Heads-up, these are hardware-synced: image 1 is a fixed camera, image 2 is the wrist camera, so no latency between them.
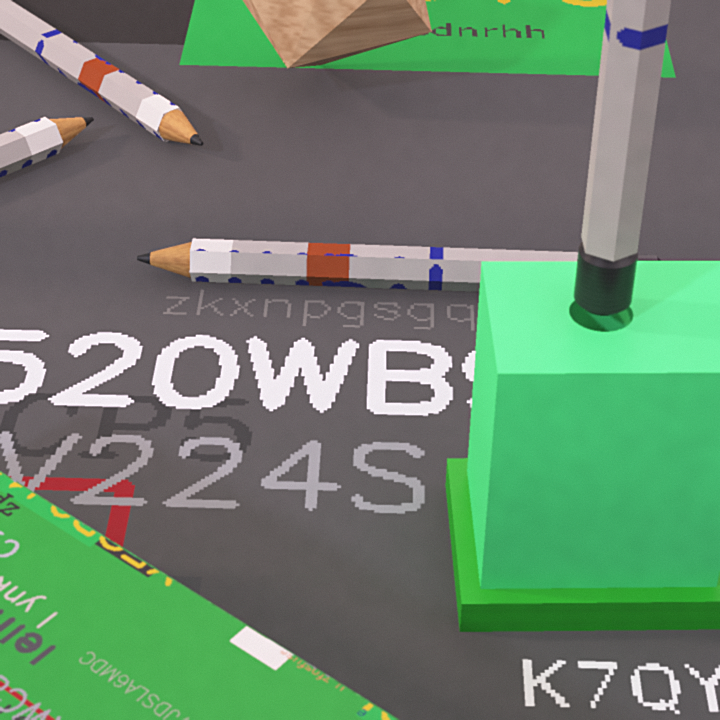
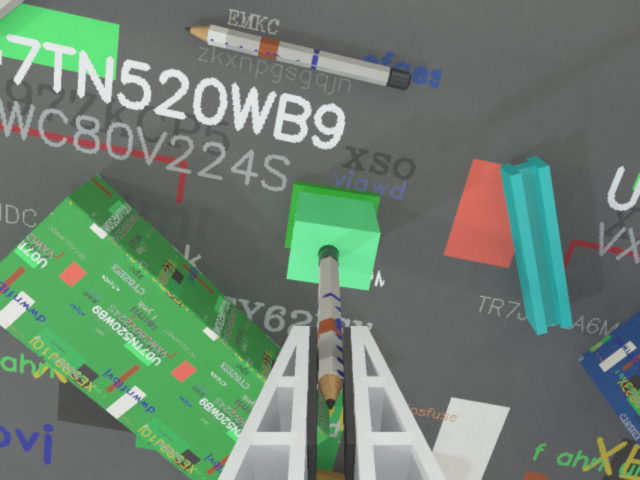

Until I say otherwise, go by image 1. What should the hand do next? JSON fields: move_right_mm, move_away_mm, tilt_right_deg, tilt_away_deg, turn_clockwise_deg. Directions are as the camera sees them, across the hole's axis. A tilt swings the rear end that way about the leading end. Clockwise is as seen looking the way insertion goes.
{"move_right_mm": 0.0, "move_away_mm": -0.1, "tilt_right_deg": 0, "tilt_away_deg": 0, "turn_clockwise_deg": 0}
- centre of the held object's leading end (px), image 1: [601, 303]
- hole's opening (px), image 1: [601, 312]
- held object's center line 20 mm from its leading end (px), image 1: [619, 161]
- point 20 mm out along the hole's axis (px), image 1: [618, 171]
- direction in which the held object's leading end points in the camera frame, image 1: [-0.01, 0.79, 0.61]
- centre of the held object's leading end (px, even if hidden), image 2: [328, 255]
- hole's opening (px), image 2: [328, 254]
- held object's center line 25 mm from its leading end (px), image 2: [328, 286]
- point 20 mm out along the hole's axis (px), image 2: [328, 278]
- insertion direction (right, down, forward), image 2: [0.00, -0.38, 0.93]
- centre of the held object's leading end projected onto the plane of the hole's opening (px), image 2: [328, 254]
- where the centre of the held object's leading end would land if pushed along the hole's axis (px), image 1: [600, 312]
